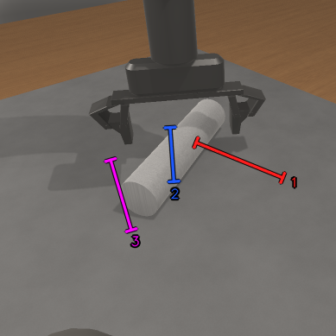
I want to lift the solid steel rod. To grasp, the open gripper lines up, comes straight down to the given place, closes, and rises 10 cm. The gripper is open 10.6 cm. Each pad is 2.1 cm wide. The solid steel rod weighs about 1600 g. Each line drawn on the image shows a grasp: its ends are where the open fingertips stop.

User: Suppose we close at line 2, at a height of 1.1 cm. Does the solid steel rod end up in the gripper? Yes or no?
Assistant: No
